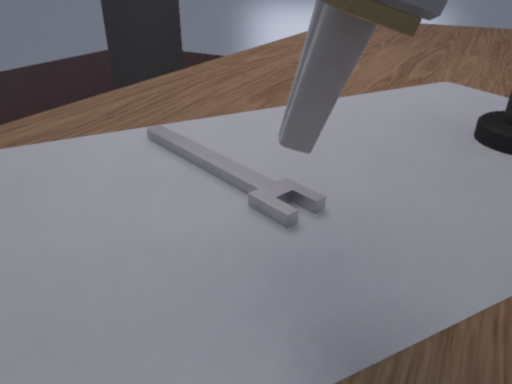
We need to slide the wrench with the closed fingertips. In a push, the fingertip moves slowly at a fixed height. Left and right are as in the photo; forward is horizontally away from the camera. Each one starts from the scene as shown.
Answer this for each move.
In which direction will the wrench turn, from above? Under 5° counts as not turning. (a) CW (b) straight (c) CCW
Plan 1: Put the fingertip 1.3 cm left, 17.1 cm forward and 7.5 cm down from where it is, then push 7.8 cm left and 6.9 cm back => c
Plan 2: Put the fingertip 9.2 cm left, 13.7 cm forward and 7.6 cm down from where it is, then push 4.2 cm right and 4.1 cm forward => a
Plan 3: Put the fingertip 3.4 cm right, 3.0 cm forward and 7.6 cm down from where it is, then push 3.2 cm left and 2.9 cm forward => b
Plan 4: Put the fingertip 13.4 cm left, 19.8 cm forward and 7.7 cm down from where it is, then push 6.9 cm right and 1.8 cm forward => a
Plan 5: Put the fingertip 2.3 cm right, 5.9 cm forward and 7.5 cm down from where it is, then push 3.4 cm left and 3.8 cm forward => b
